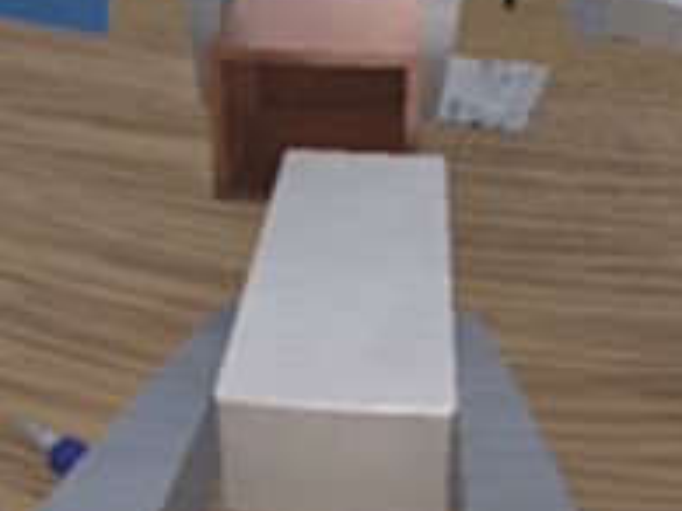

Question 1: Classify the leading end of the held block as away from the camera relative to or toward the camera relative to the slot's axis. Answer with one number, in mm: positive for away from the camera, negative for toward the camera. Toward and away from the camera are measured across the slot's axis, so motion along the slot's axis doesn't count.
13
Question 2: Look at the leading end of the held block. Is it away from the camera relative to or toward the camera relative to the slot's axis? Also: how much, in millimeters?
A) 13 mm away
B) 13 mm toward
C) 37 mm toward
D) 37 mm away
A
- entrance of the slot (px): (313, 131)
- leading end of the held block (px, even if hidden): (364, 203)
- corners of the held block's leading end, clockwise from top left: (290, 151), (441, 157), (436, 252), (291, 245)
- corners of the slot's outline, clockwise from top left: (220, 59), (407, 66), (404, 198), (226, 189)
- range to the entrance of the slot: 21.6 cm
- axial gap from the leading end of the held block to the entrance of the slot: 5 mm
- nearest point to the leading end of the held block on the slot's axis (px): (311, 140)
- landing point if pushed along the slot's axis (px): (365, 193)
